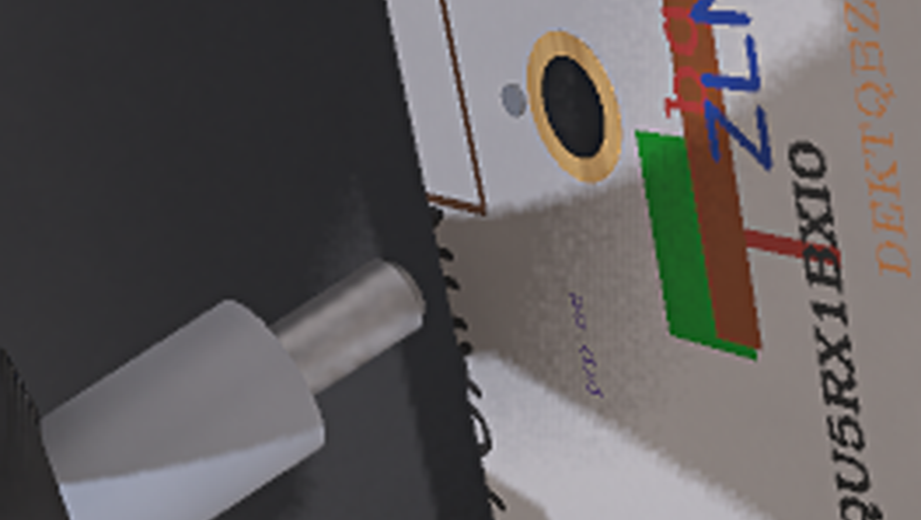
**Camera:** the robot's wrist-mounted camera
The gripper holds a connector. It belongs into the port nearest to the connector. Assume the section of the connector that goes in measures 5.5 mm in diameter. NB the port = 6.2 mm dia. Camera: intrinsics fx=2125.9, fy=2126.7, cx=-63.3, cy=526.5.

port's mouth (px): (573, 107)
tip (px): (405, 287)
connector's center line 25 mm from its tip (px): (95, 489)
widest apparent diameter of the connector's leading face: 58 px
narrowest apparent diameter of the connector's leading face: 21 px
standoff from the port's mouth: 3.8 mm
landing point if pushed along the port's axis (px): (454, 268)
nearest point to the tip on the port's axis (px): (516, 128)
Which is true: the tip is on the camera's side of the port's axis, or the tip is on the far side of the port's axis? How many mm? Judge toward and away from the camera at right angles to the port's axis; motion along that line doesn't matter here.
far side, 20.6 mm
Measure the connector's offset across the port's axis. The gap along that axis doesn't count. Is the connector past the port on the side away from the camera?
Yes
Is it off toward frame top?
No
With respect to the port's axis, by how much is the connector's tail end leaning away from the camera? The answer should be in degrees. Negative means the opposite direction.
3
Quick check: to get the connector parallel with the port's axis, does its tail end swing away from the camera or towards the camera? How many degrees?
towards, 3°
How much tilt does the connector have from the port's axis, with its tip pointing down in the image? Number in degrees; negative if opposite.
-11
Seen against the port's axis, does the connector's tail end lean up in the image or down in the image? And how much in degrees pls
down, 11°
